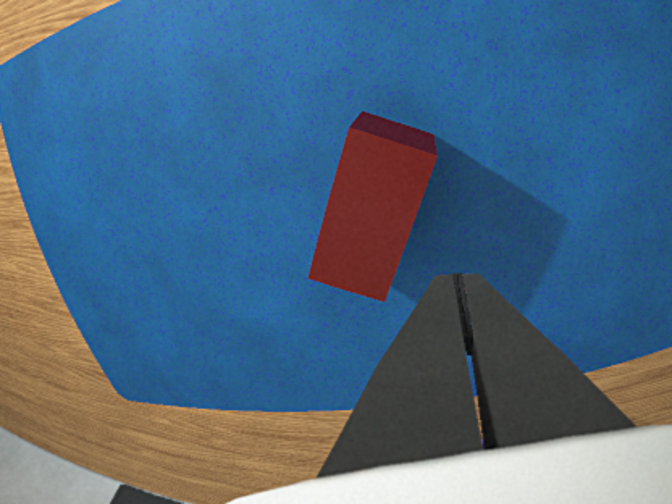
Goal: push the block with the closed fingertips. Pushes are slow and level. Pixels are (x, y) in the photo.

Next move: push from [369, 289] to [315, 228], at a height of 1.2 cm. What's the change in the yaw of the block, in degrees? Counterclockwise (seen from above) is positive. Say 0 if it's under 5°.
-20
